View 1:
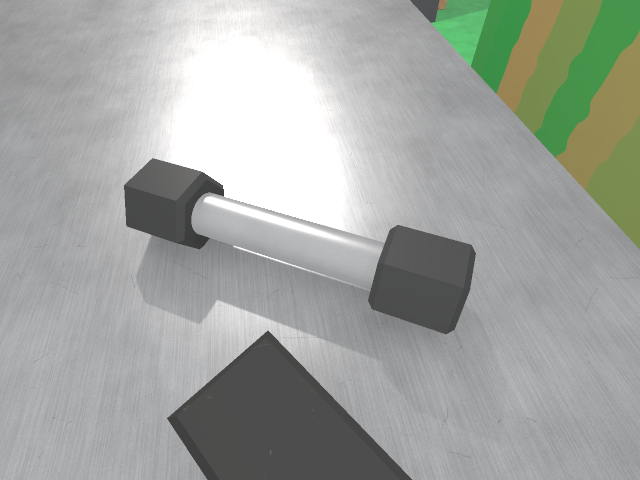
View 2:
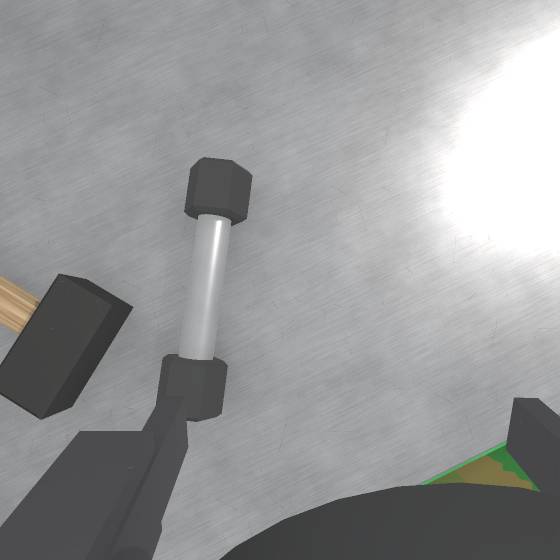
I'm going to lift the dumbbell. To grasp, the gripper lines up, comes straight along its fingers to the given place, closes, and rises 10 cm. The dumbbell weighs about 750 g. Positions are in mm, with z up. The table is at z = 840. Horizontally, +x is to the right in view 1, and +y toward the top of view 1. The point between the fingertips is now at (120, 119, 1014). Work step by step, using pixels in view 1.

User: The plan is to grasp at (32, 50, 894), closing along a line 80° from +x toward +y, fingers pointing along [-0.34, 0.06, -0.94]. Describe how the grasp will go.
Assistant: Open fingertips: (193, 310) and (265, 140)
Their height above the table: 54 mm
Way in: clear.
Between the pads: nothing. They close 21 mm short of it.
Answer: The fingers miss it, and close on air.
